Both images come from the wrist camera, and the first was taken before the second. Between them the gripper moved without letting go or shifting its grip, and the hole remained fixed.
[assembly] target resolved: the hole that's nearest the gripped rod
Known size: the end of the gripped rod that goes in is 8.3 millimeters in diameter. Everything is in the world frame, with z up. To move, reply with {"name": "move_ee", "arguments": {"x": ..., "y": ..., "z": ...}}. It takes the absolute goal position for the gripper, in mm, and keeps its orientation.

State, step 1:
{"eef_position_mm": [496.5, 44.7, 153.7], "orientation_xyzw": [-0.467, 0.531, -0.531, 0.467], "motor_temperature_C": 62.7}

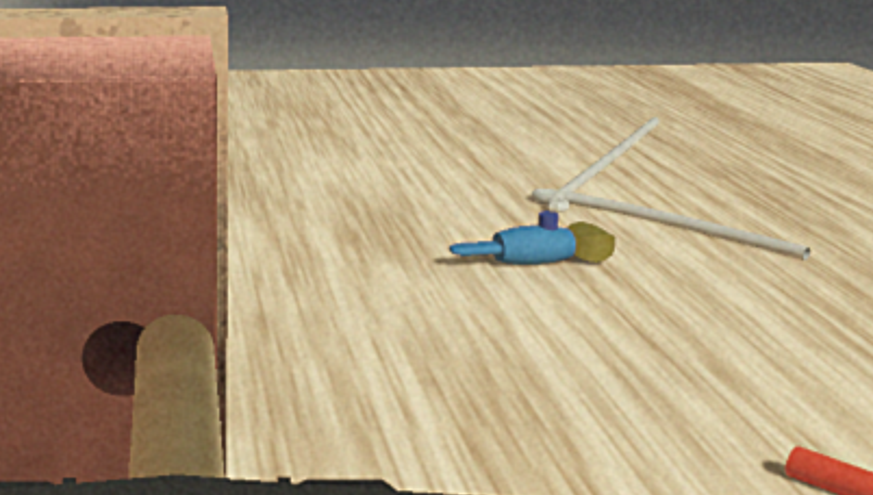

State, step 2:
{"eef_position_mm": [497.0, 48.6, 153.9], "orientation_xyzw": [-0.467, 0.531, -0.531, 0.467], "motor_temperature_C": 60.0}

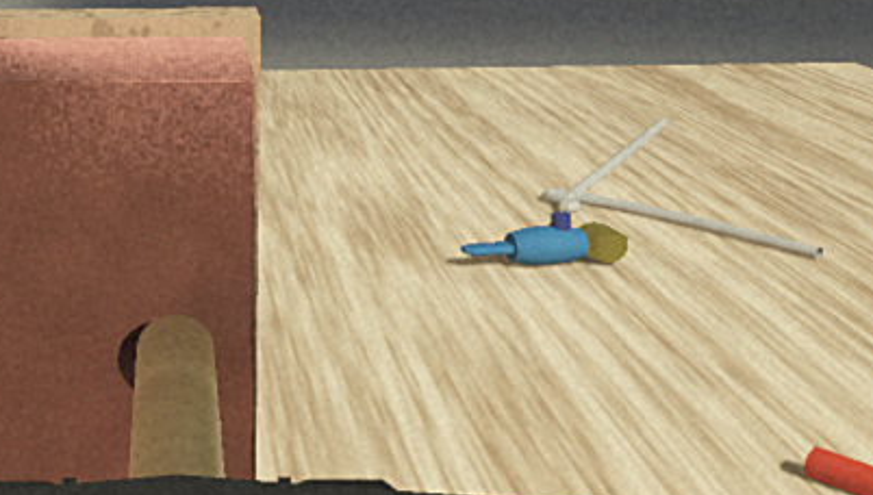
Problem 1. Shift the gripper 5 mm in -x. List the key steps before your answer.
Now at [497.0, 48.6, 153.9]
Move by [-5.0, 0.0, 0.0]
x: 497.0 - 5.0 = 492.0
y: 48.6 + 0.0 = 48.6
z: 153.9 + 0.0 = 153.9
=> {"name": "move_ee", "arguments": {"x": 492.0, "y": 48.6, "z": 153.9}}
